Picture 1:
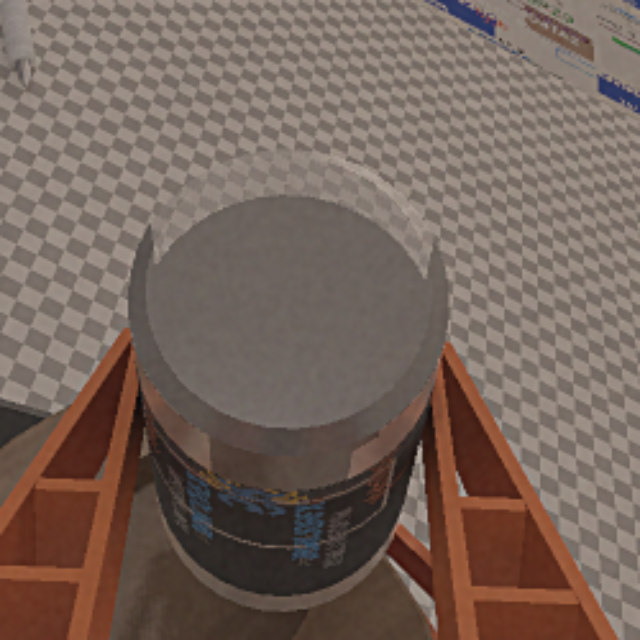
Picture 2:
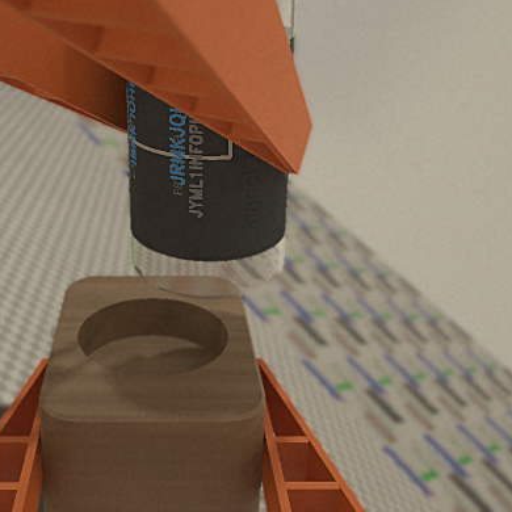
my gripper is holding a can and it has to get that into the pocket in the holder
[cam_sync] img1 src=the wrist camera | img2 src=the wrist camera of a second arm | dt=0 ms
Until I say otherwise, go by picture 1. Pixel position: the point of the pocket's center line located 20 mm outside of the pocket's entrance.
[192, 506]
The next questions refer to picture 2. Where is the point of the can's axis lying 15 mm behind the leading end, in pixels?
[207, 201]
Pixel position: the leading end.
[207, 263]
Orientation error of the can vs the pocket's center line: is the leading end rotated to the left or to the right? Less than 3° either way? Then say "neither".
neither
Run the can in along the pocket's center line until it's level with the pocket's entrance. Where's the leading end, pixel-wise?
[205, 342]
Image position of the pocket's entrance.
[153, 333]
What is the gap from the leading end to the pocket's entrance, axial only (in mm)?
19.2
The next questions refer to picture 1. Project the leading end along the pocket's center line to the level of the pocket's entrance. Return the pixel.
[281, 533]
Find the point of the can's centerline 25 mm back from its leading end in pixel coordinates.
[283, 418]
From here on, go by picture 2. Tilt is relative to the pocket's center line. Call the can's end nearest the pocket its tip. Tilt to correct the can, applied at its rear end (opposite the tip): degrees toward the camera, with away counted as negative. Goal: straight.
-4°
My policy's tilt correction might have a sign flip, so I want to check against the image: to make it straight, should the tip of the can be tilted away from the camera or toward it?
The tip should be tilted toward the camera.
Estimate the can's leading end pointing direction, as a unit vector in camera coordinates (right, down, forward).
[0.01, 0.95, 0.32]
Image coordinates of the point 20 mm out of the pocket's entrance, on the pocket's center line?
[153, 253]
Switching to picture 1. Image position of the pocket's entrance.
[199, 557]
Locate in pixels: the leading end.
[281, 482]
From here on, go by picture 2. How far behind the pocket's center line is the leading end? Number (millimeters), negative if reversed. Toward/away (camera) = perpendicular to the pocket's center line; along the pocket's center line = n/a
-3.2
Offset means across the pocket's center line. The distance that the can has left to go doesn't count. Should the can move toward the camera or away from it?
away
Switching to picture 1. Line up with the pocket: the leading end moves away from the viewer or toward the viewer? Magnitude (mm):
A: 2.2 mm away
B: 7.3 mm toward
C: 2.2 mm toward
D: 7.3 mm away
C
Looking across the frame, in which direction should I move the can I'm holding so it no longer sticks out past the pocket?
To the left.
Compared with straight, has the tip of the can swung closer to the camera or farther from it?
farther
